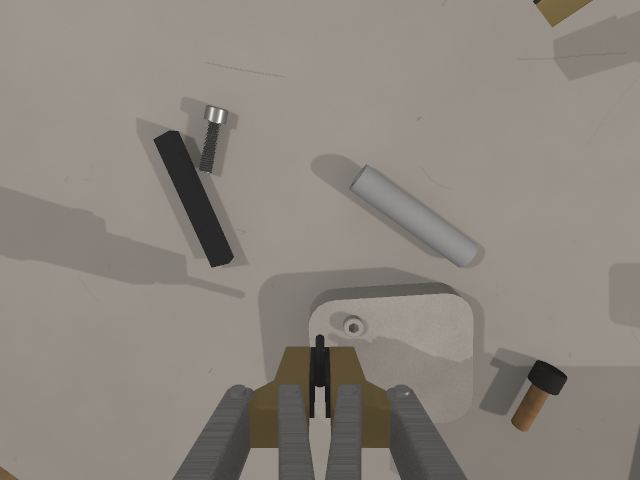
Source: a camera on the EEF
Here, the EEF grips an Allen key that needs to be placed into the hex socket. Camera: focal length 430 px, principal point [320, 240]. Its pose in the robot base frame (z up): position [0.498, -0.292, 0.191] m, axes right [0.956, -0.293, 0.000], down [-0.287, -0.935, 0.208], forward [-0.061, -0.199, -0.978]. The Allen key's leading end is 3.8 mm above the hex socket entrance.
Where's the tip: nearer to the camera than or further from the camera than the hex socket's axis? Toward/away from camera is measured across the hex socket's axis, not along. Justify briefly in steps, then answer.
Tip at [320, 338], hex socket at [353, 328]
Gap along the axis ≈ 3.8 mm
Pushed straight in, it lands at [320, 334]
Its miss has a component of 3.0 px further from the camera
Scale that way ≈ 2.19 px/mm
Offset = 3.0 / 2.19 = 1.4 mm
Final answer: further
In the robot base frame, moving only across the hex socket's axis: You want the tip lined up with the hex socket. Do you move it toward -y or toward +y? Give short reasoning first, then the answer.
Move to the right ≈ 14.5 mm, along [0.98, -0.20, 0.00]
Move further from the camera ≈ -1.4 mm, along [-0.20, -0.98, 0.00]
y: 14.5 × -0.2 + -1.4 × -0.98 = -1.5 mm
Final answer: -y
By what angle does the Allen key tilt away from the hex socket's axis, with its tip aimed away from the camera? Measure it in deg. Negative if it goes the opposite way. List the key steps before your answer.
If it were straight, the Allen key would be seen about 25° from end-on
It's seen about 25° from end-on
Its tail end leans 25 - 25 = 0°
Final answer: 0
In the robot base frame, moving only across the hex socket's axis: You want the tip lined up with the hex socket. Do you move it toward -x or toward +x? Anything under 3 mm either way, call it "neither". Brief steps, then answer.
Move to the right ≈ 14.5 mm, along [0.98, -0.20, 0.00]
Move further from the camera ≈ -1.4 mm, along [-0.20, -0.98, 0.00]
x: 14.5 × 0.98 + -1.4 × -0.2 = 14.5 mm
Final answer: +x
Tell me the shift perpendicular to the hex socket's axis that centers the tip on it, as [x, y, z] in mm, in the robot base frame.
[14.5, -1.6, 0.0]
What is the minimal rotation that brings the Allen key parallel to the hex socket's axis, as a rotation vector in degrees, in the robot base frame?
[0, 0, 0]
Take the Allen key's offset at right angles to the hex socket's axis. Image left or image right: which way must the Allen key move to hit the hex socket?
Image right
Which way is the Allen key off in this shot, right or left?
It's off to the left.
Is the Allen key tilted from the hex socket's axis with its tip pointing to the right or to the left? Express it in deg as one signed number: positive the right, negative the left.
0
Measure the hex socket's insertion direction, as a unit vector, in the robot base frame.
[0.00, 0.00, -1.00]
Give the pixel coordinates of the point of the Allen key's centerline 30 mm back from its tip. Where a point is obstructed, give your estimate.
[320, 375]
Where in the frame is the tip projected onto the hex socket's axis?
[354, 332]
